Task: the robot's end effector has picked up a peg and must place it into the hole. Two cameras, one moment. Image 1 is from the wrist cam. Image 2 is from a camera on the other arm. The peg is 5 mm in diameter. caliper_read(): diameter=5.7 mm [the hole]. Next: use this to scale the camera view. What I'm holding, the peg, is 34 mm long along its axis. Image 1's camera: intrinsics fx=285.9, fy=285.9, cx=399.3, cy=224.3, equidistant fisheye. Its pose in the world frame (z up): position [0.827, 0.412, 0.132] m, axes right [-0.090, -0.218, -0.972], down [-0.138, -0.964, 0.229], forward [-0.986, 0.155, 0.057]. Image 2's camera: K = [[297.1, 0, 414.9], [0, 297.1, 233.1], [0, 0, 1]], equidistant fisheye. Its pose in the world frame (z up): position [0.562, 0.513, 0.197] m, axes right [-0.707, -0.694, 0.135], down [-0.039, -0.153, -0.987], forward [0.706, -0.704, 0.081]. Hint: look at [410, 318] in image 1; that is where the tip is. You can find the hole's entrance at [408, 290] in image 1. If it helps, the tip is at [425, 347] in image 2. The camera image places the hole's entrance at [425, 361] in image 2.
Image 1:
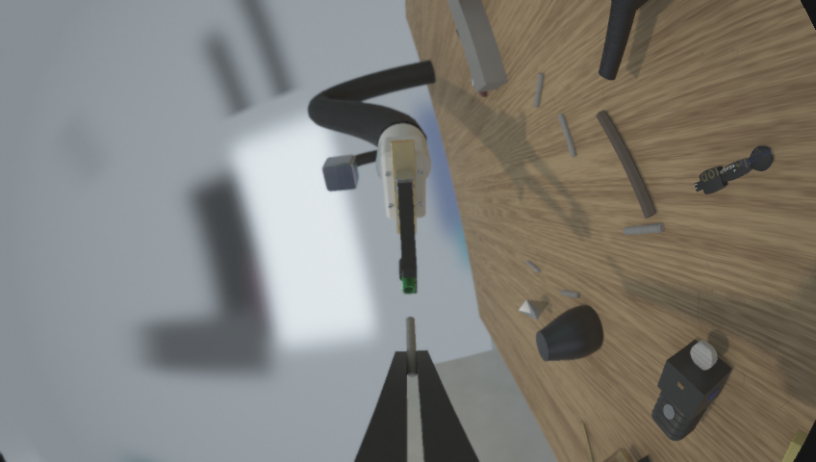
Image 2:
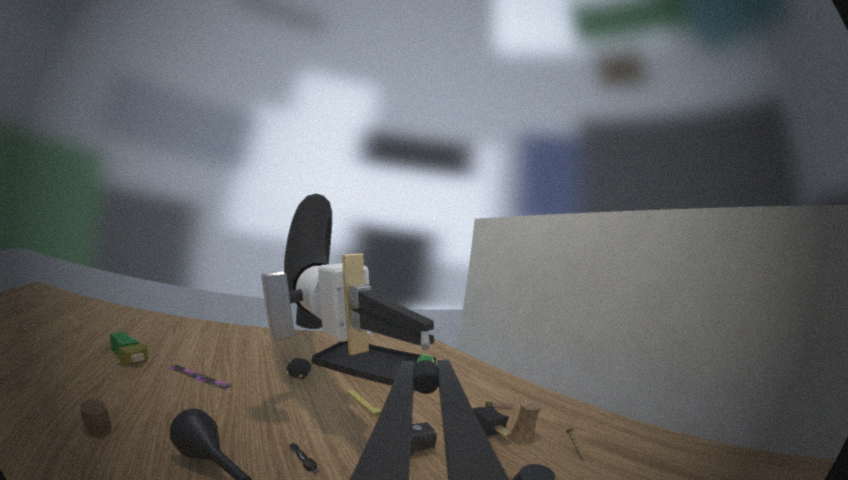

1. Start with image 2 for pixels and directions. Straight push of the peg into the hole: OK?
Yes. It's lined up and straight, so slide it straight in.
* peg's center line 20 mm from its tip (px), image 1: [411, 350]
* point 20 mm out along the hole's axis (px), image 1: [410, 318]
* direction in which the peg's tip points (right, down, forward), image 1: [-0.01, -0.62, 0.79]
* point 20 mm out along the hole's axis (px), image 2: [425, 347]
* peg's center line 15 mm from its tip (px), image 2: [425, 338]
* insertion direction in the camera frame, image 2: [-0.02, 0.00, -1.00]
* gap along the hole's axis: 20 mm
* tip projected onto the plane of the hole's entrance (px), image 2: [425, 361]
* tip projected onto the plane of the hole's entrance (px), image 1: [408, 290]
